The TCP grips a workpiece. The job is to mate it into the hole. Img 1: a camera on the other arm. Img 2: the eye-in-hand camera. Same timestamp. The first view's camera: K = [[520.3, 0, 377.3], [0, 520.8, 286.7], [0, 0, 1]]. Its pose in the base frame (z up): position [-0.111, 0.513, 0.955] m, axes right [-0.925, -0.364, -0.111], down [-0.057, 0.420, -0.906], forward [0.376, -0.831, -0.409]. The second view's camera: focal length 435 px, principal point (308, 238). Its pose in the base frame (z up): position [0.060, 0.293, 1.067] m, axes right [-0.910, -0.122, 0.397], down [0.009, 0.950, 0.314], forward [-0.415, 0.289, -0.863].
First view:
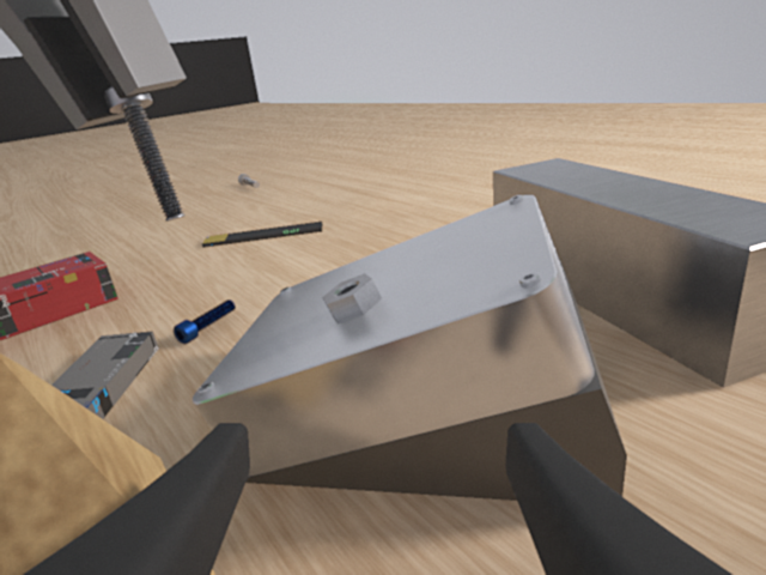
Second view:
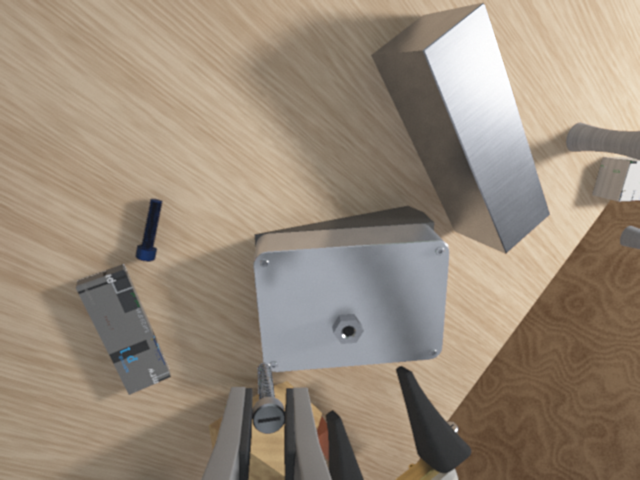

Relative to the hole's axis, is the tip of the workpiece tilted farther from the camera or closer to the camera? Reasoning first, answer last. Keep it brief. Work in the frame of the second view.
Tip at (264, 368)
30 mm back along its center line: (267, 407)
If it were straight, that would be at (261, 421)
The difference has a component of 12.0 px closer to the camera
At about 2.21 px/mm, that's 12.0 / 2.21 = 5.4 mm
Its rear end leans asin(5.4 / 30) = 10° that way, so its tip points farther from the camera
Answer: Farther

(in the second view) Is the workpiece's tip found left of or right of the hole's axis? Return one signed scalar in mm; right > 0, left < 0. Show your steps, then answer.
Tip at (264, 368), hole at (348, 332)
Gap along the axis ≈ 35.4 mm
Pushed straight in, it lands at (266, 323)
Its miss has a component of 80.7 px left
Scale that way ≈ 1.98 px/mm
Offset = 80.7 / 1.98 = 40.8 mm
Answer: -40.8

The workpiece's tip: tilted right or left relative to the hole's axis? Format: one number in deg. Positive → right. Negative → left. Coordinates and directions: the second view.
-6

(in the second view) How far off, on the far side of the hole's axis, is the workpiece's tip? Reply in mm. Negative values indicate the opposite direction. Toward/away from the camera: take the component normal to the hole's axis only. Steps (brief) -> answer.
The second view: tip at (264, 368), hole at (348, 332)
The first view: tip at (175, 218), hole at (346, 288)
Let g be the gap along the axis, d the offset away from the second view's camera, and s the offset to the right in the second view
s ≈ -40.8 mm
In the second view it looks 5.9 mm out along the axis: 0.56 g + 0.82 d + 0.13 s = 5.9
In the first view it looks 41.0 mm out along the axis: 0.96 g - 0.27 d - 0.11 s = 41.0
Solving: g = 35.1 mm, d = -10.3 mm
Answer: -10.3
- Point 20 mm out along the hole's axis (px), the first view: (311, 222)
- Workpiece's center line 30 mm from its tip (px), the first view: (135, 116)
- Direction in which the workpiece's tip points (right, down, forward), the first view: [0.31, 0.94, 0.17]
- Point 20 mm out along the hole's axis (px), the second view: (355, 356)
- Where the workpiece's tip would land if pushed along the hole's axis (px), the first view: (238, 319)

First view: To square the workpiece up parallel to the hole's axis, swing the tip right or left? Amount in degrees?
Right, 10 degrees
